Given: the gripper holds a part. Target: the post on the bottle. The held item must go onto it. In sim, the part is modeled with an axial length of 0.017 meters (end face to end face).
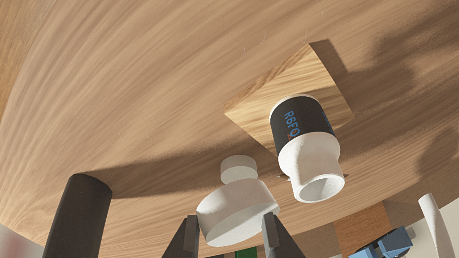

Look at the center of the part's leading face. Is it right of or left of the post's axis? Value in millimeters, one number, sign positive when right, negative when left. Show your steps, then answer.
Leading end at [231, 203], post at [320, 190]
Gap along the axis ≈ 15.2 mm
Pushed straight on, it lands at [230, 181]
Its miss has a component of 86.8 px left
Scale that way ≈ 1.49 px/mm
Offset = 86.8 / 1.49 = 58.3 mm
Answer: -58.3

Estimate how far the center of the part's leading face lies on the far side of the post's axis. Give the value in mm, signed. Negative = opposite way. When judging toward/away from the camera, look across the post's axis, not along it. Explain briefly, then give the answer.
Leading end at [231, 203], post at [320, 190]
Gap along the axis ≈ 15.2 mm
Pushed straight on, it lands at [230, 181]
Its miss has a component of 25.9 px toward the camera
Scale that way ≈ 0.75 px/mm
Offset = 25.9 / 0.75 = 34.5 mm
Answer: -34.5

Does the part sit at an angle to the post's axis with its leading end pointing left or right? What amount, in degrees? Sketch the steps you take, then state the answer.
Leading end at [231, 203]
10 mm back along its center line: [238, 217]
If it were straight, that would be at [232, 218]
The difference has a component of 6.2 px right
At about 1.73 px/mm, that's 6.2 / 1.73 = 3.6 mm
Its tail end leans asin(3.6 / 10) = 21° that way, so its leading end points left
Answer: left, 21°

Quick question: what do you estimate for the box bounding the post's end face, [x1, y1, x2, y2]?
[295, 175, 344, 202]

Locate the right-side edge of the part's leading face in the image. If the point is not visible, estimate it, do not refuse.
[265, 185]

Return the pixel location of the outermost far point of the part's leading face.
[239, 216]

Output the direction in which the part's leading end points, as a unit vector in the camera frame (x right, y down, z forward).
[-0.39, -0.62, 0.68]
